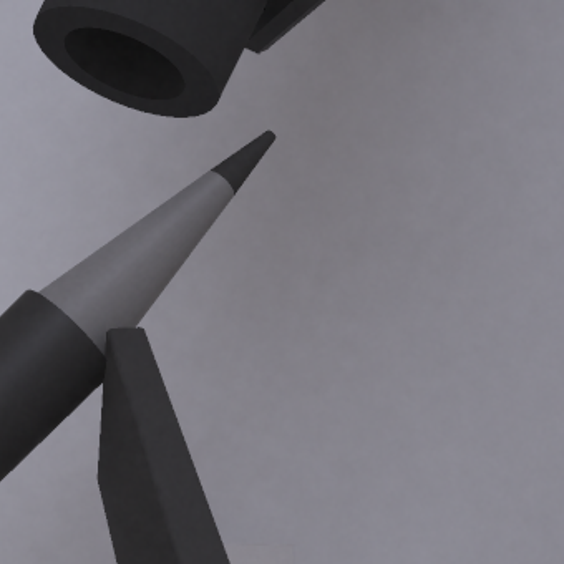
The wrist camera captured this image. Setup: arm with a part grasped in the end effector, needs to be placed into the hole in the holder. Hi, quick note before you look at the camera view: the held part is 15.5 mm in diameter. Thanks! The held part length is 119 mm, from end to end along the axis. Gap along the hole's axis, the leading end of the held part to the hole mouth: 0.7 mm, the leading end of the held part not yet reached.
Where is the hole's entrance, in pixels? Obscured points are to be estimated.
(123, 65)

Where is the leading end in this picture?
(271, 134)

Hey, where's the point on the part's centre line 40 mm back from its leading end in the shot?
(48, 351)

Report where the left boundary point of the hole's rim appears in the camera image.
(64, 40)

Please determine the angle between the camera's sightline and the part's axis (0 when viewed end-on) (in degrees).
66°

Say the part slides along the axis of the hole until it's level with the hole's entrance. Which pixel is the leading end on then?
(274, 129)

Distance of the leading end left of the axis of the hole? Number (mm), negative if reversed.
-21

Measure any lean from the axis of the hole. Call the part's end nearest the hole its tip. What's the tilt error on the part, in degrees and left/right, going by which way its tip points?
19° right

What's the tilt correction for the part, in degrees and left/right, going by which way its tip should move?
19° left
